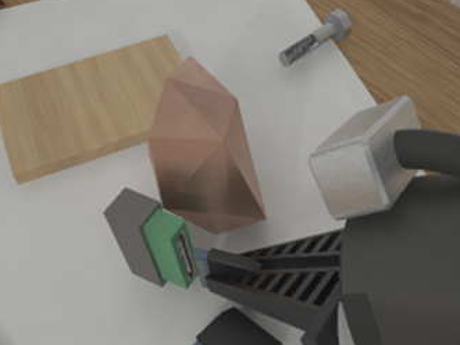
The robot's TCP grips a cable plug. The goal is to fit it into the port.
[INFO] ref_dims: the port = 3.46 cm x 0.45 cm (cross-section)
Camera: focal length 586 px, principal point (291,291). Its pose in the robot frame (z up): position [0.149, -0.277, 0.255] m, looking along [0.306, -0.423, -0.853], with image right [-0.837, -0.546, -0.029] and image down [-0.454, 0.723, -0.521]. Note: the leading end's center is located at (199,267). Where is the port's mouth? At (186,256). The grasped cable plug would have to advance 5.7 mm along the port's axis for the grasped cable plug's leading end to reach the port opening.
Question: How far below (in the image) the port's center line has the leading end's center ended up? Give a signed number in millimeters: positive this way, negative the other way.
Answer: 2.4
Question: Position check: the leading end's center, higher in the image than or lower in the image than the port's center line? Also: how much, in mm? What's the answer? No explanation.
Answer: Lower, 2.4 mm
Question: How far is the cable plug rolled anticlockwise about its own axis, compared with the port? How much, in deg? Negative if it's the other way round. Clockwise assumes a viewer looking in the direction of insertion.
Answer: 3.4
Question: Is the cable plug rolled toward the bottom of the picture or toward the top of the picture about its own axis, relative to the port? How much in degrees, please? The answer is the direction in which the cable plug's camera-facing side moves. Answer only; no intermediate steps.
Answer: Down, 3.4°
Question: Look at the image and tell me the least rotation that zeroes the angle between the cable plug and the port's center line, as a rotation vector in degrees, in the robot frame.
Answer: [0, 3, -12]
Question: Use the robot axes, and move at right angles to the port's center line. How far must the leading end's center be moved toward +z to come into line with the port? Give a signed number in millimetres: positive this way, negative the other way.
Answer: 6.4
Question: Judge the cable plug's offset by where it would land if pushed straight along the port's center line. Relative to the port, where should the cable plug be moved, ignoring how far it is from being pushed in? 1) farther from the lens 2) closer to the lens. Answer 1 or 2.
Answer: 2
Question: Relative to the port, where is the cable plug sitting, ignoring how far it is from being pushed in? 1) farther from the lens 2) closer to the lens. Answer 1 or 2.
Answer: 1
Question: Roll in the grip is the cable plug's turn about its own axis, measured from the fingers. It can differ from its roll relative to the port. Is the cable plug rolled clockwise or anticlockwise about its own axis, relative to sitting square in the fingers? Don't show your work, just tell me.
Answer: Anticlockwise
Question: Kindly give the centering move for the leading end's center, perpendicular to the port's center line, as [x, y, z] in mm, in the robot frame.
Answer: [0.0, 0.5, 6.4]
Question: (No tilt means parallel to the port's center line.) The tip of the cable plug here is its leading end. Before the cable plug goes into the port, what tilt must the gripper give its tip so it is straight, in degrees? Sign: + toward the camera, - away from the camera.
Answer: -8.3°
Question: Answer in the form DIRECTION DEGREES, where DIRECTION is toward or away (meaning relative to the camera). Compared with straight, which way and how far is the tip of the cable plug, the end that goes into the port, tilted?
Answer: toward 8.3
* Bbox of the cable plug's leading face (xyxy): [192, 246, 204, 287]
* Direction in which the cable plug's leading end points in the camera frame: [-0.96, -0.26, 0.12]
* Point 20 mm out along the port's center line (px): (221,272)
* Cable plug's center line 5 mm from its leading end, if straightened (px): (207,271)
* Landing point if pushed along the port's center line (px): (189,263)
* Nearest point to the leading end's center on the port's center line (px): (196,261)
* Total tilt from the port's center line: 12.0°
